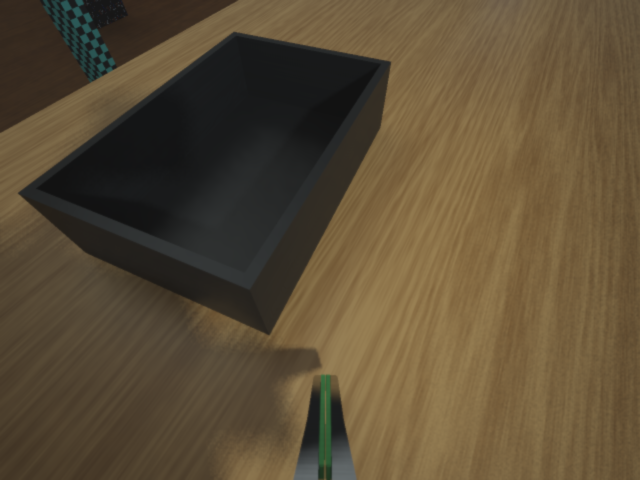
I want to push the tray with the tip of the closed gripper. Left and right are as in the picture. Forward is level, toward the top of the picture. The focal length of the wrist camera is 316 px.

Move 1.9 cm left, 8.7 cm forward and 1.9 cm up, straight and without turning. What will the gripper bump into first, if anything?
The tray

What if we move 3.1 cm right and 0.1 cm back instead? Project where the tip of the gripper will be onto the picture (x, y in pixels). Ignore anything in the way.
[426, 384]
